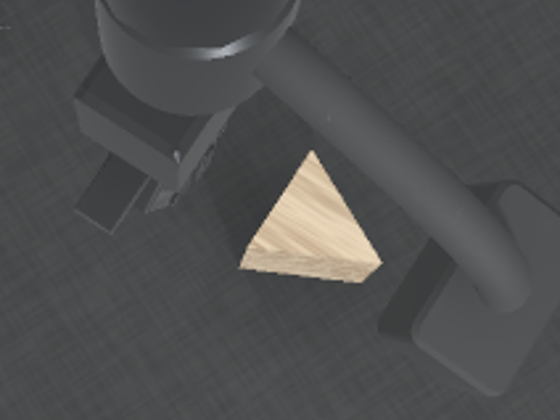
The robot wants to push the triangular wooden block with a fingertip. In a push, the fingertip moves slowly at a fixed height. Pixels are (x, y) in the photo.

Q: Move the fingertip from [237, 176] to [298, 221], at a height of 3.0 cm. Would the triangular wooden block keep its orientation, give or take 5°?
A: Yes.
